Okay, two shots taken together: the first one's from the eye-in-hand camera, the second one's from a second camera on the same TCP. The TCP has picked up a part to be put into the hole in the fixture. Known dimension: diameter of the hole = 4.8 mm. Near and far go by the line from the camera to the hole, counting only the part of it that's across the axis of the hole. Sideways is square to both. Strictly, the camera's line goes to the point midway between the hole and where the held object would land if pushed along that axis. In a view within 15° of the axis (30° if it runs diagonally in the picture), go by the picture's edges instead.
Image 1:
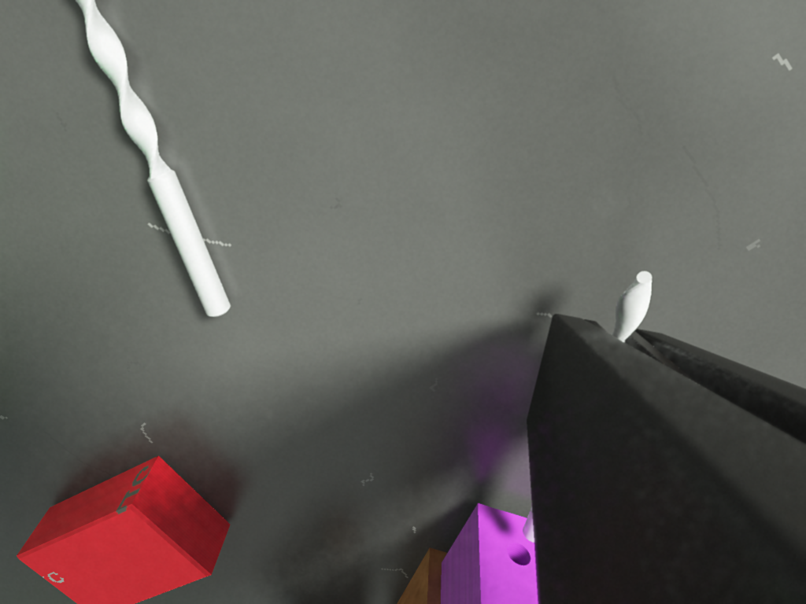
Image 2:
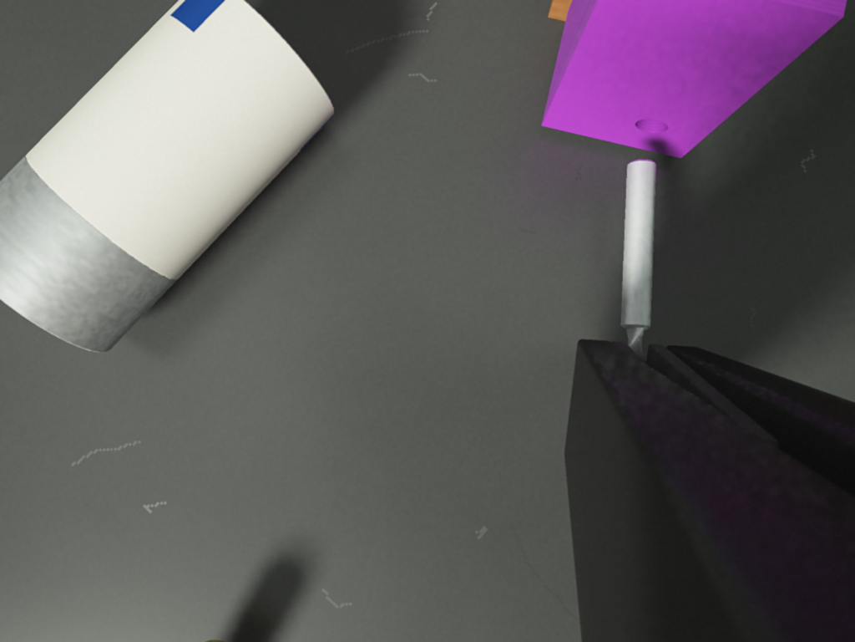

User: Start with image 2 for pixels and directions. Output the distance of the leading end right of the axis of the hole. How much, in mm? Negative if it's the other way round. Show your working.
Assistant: Leading end at x=641, y=162, hole at x=651, y=126
Gap along the axis ≈ 5.8 mm
Pushed straight in, it lands at x=649, y=126
Its miss has a component of 1.7 px left
Scale that way ≈ 6.91 px/mm
Offset = 1.7 / 6.91 = 0.2 mm
=> -0.2

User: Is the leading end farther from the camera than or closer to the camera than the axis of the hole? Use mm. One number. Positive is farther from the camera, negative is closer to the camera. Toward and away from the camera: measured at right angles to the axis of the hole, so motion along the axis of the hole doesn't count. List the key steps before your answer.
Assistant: Image 2: leading end at x=641, y=162, hole at x=651, y=126
Image 1: leading end at x=533, y=534, hole at x=518, y=554
Let g be the gap along the axis, d the offset away from image 2's camera, and s the offset to the right in image 2
s ≈ -0.2 mm
In image 2 it looks 5.4 mm out along the axis: 0.92 g + 0.4 d = 5.4
In image 1 it looks 0.1 mm across the axis (right is positive): -0.7 d - 0.71 s = 0.1
Solving: g = 5.8 mm, d = 0.1 mm
=> 0.1

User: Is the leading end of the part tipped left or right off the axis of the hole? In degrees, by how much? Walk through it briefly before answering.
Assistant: Leading end at x=641, y=162
20 mm back along its center line: x=636, y=295
If it were straight, that would be at x=613, y=292
The difference has a component of 23.4 px right
At about 7.06 px/mm, that's 23.4 / 7.06 = 3.3 mm
Its back end leans asin(3.3 / 20) = 9° that way, so its leading end points left
=> left, 9°
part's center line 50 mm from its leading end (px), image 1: x=630, y=309
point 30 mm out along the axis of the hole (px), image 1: x=596, y=444
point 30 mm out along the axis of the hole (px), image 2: x=609, y=320
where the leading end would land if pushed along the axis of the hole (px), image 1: x=519, y=553
